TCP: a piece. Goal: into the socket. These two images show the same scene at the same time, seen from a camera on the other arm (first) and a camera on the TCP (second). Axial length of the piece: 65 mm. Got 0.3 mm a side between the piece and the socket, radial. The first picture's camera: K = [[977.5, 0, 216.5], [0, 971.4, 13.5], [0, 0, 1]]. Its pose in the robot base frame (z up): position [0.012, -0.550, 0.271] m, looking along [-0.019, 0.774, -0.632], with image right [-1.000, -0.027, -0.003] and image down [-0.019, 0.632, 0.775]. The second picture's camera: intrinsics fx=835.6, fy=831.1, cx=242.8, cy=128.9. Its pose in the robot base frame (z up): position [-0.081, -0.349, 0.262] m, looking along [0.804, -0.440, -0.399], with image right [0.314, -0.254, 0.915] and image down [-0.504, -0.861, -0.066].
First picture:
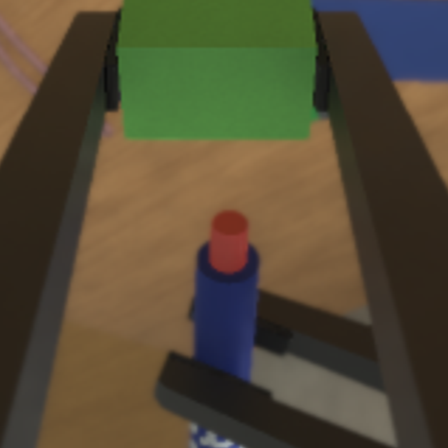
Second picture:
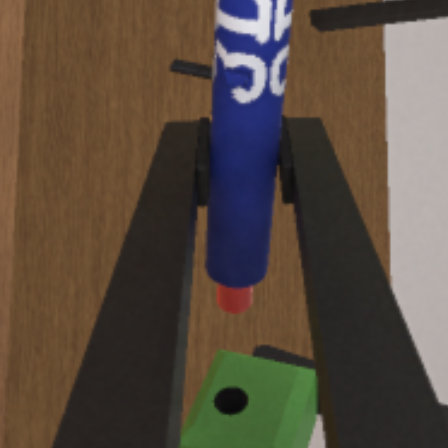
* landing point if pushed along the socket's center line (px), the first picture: (231, 97)
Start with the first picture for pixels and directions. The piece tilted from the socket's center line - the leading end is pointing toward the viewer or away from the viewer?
away
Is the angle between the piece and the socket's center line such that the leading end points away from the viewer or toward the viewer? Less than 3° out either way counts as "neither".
away
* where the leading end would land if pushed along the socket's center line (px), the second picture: (241, 403)
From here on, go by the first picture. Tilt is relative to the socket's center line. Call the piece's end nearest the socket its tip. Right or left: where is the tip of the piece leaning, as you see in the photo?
right
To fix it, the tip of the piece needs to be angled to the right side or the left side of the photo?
It needs to be angled to the left side.
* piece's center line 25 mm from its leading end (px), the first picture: (223, 342)
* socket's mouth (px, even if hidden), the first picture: (230, 87)
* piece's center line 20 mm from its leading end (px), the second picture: (241, 197)
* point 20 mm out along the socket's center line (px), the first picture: (229, 195)
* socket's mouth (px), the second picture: (231, 400)
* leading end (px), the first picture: (230, 222)
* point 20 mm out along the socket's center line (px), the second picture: (224, 315)
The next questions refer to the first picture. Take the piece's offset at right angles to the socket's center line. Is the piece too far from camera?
No
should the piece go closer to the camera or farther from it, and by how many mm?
farther from the camera, 1.8 mm
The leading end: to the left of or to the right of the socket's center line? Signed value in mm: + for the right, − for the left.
0.1
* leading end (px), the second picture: (234, 301)
